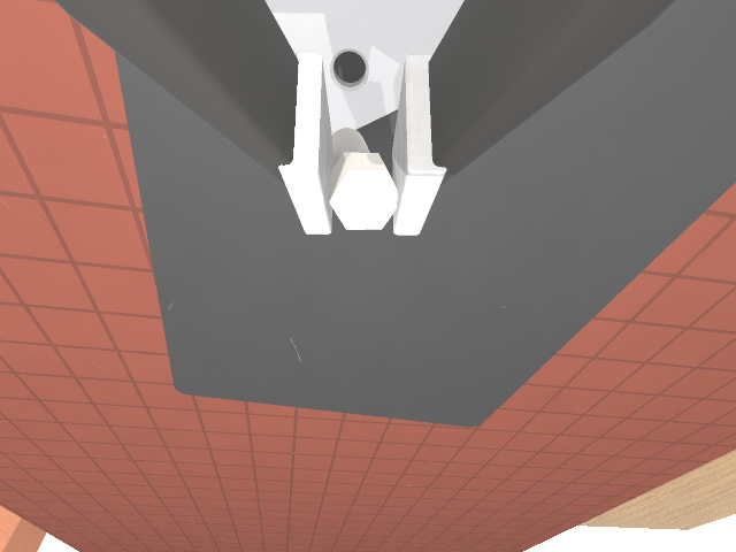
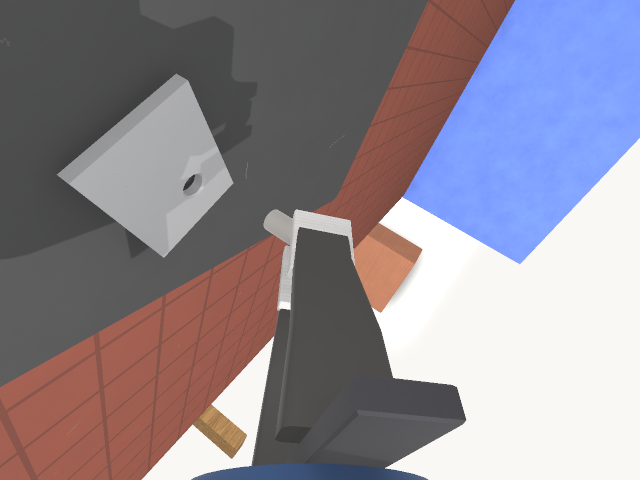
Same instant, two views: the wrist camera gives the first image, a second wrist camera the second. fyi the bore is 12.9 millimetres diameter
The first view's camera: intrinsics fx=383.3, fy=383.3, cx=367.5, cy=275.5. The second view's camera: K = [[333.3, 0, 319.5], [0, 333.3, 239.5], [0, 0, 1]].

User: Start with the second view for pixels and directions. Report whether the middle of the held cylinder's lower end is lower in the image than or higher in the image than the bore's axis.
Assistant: higher
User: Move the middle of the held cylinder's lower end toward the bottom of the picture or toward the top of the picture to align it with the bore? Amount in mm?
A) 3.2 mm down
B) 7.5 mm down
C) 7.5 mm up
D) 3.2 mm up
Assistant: B
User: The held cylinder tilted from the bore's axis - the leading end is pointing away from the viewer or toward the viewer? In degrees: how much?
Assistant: away, 11 deg
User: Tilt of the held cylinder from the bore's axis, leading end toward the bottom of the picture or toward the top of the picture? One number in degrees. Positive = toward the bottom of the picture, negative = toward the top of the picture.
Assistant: 1
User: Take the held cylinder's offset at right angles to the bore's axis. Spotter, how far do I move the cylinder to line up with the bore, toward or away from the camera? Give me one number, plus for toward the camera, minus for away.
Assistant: +6.7 mm
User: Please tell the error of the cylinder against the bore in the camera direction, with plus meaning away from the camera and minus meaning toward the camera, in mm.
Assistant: +6.7 mm
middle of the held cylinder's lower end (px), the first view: (346, 146)
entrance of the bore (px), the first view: (349, 70)
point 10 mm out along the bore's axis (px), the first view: (348, 79)
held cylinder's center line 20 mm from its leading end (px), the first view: (355, 169)
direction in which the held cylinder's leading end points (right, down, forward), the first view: [-0.16, -0.59, 0.79]
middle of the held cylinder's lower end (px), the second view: (271, 219)
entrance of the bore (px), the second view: (194, 186)
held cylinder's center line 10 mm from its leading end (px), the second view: (286, 228)
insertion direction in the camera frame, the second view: [-0.82, -0.53, 0.22]
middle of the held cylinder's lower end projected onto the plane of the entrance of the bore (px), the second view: (208, 178)
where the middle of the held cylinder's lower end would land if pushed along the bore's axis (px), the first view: (350, 97)
